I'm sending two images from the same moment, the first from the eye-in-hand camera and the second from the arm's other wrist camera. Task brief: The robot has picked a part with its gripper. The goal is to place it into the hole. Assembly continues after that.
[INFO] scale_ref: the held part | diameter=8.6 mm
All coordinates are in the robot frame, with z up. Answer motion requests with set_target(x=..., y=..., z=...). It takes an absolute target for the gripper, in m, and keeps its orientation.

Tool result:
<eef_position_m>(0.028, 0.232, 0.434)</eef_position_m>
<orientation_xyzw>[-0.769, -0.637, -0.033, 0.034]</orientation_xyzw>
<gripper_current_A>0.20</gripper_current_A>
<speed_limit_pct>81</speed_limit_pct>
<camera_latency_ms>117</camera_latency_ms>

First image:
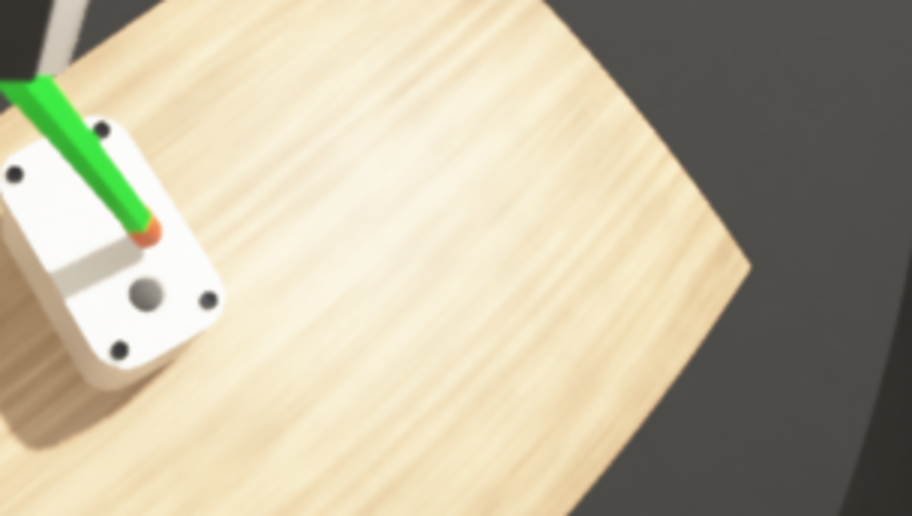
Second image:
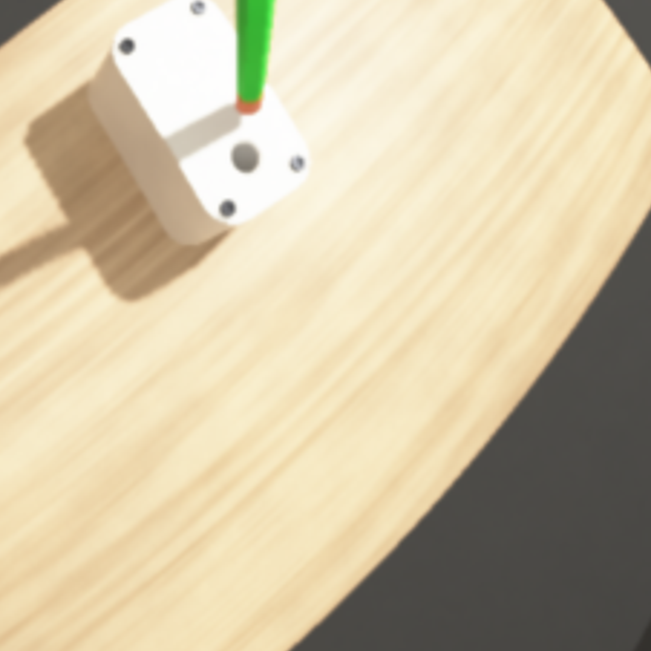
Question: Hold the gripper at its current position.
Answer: set_target(x=0.028, y=0.232, z=0.434)
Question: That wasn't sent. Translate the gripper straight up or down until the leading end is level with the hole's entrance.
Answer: set_target(x=0.028, y=0.232, z=0.429)
